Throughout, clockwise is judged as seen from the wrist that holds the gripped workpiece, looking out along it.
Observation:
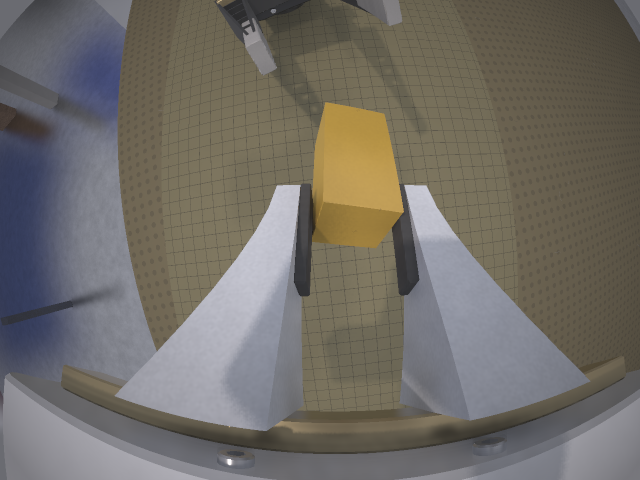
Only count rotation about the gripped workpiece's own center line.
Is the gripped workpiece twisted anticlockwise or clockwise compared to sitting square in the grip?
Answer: Clockwise
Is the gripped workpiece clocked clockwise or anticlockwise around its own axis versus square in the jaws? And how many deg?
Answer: Clockwise, 13 degrees
